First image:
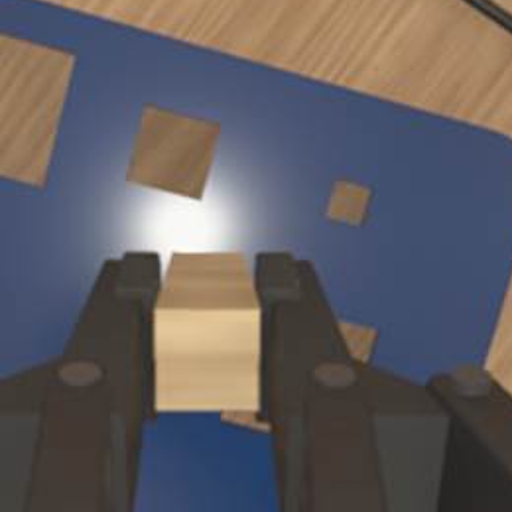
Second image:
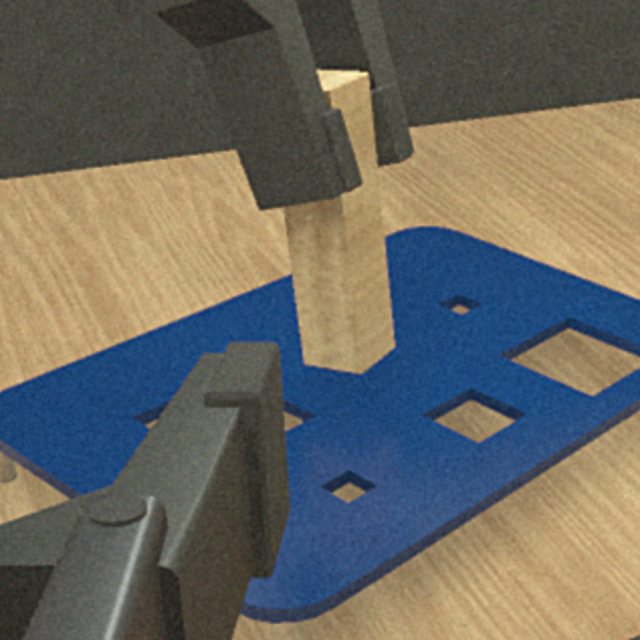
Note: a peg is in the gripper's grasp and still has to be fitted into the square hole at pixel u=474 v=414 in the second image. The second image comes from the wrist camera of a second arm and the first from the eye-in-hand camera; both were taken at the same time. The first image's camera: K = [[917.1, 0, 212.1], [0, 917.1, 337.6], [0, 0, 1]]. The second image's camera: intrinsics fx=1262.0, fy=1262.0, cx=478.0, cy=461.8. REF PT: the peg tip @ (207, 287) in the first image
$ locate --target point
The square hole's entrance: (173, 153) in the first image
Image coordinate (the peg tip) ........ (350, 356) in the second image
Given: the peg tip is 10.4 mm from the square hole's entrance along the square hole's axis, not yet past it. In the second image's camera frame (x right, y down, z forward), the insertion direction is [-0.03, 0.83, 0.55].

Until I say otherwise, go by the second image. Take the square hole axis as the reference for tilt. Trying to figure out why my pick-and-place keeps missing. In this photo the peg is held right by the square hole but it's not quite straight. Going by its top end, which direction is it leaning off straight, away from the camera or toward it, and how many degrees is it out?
Away from the camera, 4°
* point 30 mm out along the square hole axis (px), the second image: (479, 289)
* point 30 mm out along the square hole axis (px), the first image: (171, 138)

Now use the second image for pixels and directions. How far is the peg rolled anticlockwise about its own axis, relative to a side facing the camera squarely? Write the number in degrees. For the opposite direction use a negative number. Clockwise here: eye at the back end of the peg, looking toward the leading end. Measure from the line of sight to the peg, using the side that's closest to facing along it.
-34

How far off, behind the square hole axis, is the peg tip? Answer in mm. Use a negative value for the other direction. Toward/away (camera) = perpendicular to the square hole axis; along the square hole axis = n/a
6.8

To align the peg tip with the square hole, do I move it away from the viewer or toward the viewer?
toward

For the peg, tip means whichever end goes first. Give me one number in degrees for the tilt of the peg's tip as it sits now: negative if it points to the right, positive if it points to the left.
-5°

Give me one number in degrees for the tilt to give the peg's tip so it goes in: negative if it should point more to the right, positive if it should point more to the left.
+5°
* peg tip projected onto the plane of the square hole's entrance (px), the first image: (206, 284)
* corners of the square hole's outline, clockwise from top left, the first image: (145, 103), (221, 125), (201, 201), (125, 180)
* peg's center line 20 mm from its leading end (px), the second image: (340, 269)
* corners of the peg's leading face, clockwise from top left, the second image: (304, 365), (339, 339), (394, 348), (361, 374)
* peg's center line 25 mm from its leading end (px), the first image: (207, 311)
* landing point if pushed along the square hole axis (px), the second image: (351, 397)

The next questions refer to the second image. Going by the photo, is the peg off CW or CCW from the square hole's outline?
It's off 15° CCW.

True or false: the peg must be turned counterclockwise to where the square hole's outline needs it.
False
